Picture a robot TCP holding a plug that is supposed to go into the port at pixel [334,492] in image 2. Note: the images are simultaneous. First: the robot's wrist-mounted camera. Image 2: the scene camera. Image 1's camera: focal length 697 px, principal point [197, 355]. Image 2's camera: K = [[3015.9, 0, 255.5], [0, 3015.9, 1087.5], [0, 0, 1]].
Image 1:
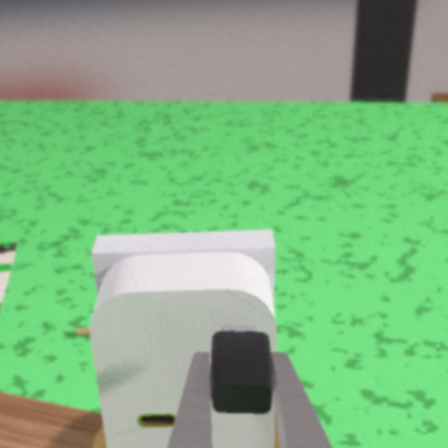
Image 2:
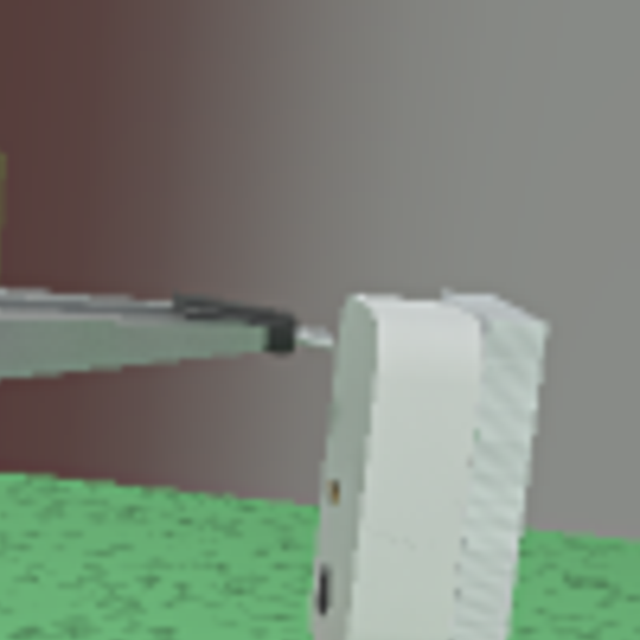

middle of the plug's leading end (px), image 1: [239, 330]
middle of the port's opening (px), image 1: [157, 420]
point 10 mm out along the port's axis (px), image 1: [154, 447]
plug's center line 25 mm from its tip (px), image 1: [241, 389]
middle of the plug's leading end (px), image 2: [330, 341]
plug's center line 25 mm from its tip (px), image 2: [192, 316]
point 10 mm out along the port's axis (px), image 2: [282, 488]
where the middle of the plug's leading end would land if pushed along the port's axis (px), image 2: [370, 345]
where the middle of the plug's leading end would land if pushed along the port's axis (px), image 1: [238, 313]
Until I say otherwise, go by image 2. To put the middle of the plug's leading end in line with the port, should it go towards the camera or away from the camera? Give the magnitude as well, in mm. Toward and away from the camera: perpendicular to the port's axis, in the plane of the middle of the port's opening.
away, 24 mm
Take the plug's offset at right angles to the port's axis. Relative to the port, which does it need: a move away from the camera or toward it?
away
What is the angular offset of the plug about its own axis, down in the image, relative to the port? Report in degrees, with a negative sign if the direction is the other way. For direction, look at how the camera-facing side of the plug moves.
+3
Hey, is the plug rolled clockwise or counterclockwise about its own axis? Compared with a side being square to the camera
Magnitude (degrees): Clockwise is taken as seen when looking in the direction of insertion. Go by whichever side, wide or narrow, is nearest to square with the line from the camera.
Hard to tell from this view: somewhere between 24° clockwise and 39° counterclockwise. A closer look or another angle would help.
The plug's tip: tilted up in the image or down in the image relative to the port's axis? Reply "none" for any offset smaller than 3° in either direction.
down
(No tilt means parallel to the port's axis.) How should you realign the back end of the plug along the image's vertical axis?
Tilt it down
